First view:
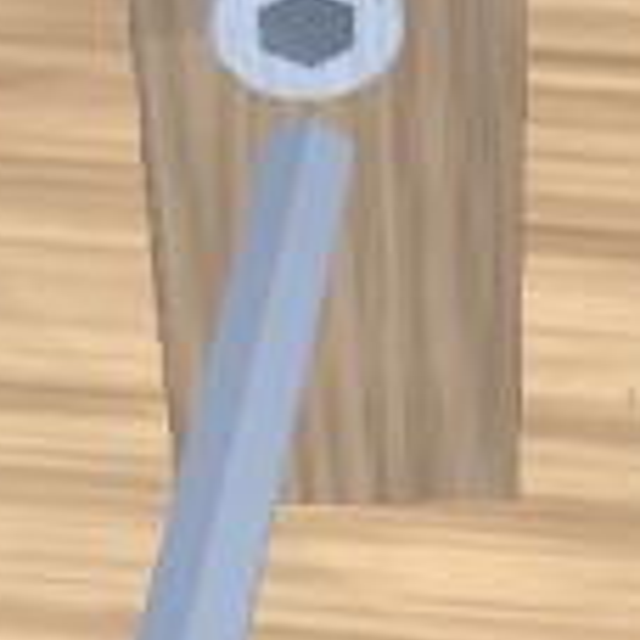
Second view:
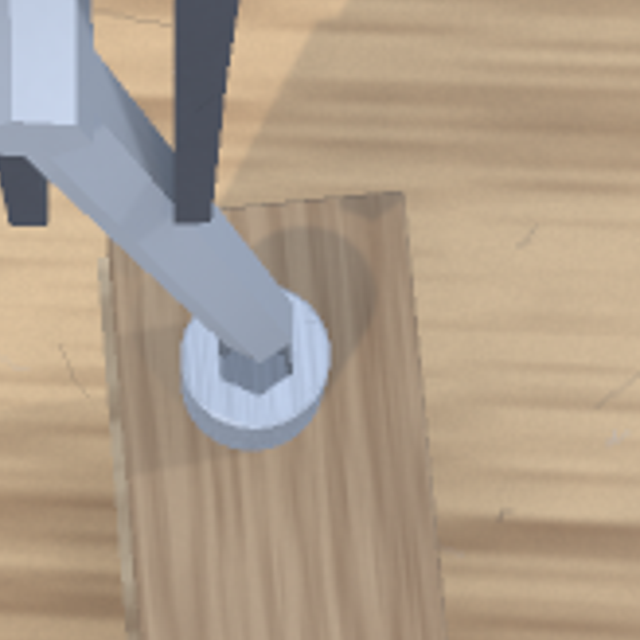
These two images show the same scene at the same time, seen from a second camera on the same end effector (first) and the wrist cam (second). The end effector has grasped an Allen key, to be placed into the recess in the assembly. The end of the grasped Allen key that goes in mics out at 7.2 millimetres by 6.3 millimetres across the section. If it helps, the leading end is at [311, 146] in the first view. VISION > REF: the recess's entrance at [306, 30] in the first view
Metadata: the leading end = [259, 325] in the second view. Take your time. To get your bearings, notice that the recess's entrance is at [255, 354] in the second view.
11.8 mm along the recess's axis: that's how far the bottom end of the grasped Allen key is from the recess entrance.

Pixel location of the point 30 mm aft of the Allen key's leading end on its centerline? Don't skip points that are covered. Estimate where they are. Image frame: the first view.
[226, 497]
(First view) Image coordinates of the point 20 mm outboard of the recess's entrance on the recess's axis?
[314, 221]
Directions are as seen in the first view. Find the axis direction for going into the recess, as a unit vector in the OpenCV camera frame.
[0.05, -0.58, 0.81]
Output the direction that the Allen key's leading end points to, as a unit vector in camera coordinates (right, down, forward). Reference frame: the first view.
[0.25, -0.65, 0.72]
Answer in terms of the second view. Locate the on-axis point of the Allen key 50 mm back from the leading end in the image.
[132, 186]
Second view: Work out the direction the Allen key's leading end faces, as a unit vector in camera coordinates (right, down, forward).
[0.28, 0.00, 0.96]
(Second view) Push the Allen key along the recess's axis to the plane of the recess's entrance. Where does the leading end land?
[255, 361]
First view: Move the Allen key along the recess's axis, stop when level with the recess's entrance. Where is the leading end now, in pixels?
[306, 37]
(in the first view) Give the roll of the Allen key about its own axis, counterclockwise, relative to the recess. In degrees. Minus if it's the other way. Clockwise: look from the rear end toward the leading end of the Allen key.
-5
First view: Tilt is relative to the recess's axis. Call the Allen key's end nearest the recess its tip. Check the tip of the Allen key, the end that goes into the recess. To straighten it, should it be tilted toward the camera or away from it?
Away from it
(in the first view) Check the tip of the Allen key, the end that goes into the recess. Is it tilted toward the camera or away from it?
Toward the camera
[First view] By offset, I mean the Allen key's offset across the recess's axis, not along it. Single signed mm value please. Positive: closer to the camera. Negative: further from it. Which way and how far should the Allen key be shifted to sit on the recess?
0.7
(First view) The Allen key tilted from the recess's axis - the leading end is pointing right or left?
right
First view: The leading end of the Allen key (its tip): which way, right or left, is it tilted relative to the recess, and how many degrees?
Right, 12°
